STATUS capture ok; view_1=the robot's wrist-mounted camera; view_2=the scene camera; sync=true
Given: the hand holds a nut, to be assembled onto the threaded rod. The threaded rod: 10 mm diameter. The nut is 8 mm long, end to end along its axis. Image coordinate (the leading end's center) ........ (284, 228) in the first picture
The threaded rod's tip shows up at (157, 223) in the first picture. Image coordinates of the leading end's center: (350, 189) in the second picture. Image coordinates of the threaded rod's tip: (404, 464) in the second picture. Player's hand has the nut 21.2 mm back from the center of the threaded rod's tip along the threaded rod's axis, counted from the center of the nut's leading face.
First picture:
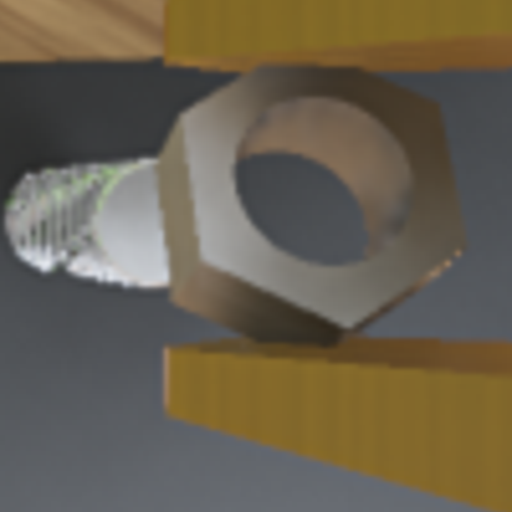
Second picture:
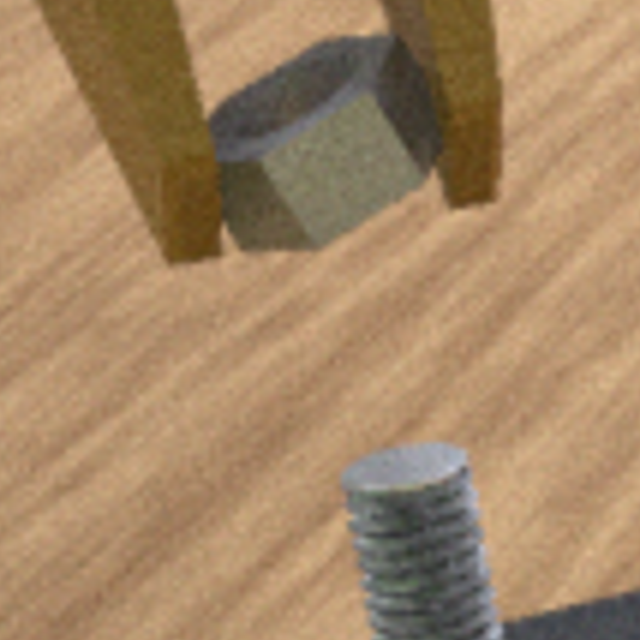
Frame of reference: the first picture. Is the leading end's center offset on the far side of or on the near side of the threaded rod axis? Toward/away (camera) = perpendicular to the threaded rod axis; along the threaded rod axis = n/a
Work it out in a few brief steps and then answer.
The first picture: leading end at (284, 228), threaded rod at (157, 223)
The second picture: leading end at (350, 189), threaded rod at (404, 464)
Let g be the gap along the axis, d the offset away from the first picture's camera, and s the offset downward in the first picture
s ≈ 0.0 mm
In the first picture it looks 8.1 mm out along the axis: 0.27 g + 0.96 d = 8.1
In the second picture it looks 20.9 mm out along the axis: 0.95 g + 0.3 d + 0.02 s = 20.9
Solving: g = 21.2 mm, d = 2.5 mm
Answer: far side
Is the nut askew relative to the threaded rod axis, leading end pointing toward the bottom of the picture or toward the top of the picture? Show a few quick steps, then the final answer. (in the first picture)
Leading end at (284, 228)
10 mm back along its center line: (331, 170)
If it were straight, that would be at (345, 231)
The difference has a component of 60.5 px toward the top of the picture
At about 17.08 px/mm, that's 60.5 / 17.08 = 3.5 mm
Its back end leans asin(3.5 / 10) = 20° that way, so its leading end points toward the bottom of the picture
Answer: down
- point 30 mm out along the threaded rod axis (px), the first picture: (299, 228)
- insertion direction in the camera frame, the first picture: [-0.13, 0.00, 0.99]
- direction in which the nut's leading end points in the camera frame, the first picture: [-0.06, 0.36, 0.93]
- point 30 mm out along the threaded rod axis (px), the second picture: (332, 83)
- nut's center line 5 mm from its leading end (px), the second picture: (315, 135)
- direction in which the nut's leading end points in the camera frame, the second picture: [0.40, 0.79, 0.47]
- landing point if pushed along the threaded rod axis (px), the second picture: (400, 455)
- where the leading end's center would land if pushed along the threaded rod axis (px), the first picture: (187, 225)
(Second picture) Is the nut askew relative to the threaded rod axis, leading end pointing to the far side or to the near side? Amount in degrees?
far side, 6°
